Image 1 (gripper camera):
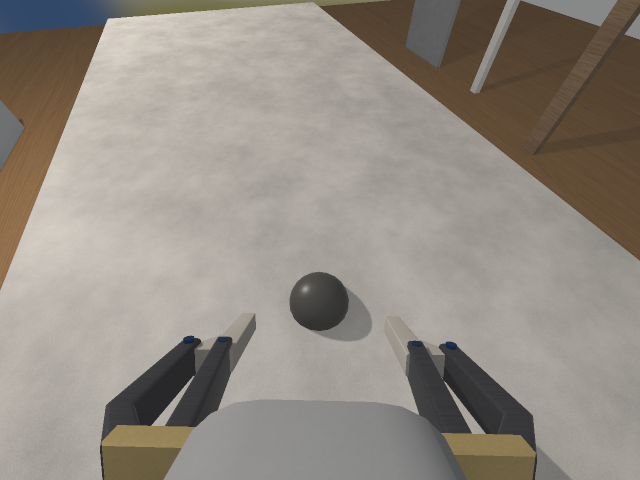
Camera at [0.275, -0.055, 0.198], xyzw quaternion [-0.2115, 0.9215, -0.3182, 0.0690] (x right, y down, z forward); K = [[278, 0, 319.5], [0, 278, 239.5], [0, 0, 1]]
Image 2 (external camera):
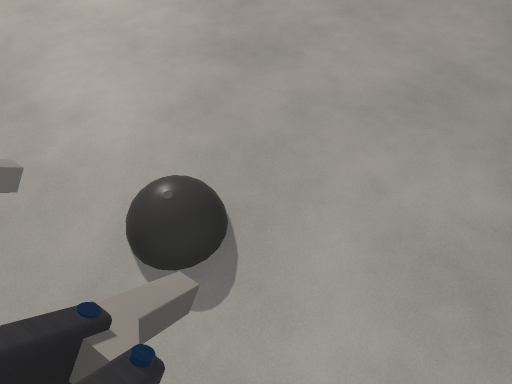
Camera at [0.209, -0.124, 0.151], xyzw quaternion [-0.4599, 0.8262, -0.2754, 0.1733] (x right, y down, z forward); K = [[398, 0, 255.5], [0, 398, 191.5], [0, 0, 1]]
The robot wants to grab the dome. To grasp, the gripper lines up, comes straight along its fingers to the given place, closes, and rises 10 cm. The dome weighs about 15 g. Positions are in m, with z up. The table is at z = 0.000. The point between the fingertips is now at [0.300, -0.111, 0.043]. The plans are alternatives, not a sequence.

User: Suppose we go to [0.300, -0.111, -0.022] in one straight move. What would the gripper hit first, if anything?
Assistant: The table

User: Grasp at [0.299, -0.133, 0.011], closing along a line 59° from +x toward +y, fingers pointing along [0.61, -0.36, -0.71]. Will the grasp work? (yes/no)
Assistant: no

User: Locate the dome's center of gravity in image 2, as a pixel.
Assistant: [174, 214]
